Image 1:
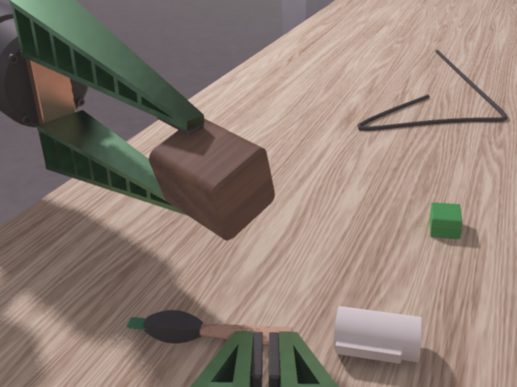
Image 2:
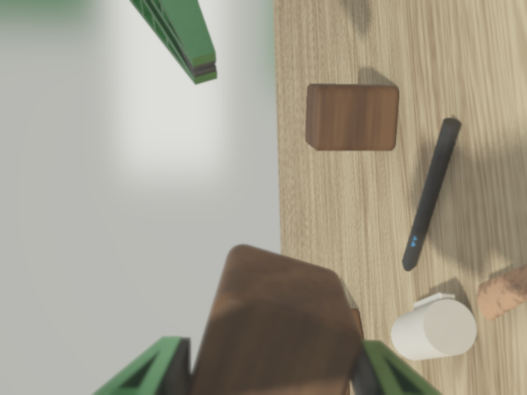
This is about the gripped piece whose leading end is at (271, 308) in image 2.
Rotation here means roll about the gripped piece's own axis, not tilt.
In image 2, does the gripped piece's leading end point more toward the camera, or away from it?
Away

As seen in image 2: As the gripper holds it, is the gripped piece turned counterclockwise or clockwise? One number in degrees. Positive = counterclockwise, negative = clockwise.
-16

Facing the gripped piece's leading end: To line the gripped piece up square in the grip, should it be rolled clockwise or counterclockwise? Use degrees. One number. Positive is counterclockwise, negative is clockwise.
-16
